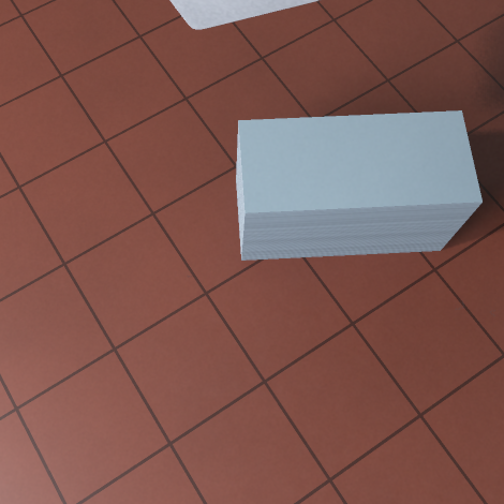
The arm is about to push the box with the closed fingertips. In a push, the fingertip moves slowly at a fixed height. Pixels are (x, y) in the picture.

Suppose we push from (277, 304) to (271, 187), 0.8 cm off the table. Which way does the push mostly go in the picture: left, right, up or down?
up

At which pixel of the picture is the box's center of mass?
(345, 189)

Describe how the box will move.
It slides, and turns clockwise by about 50° (seen from above).
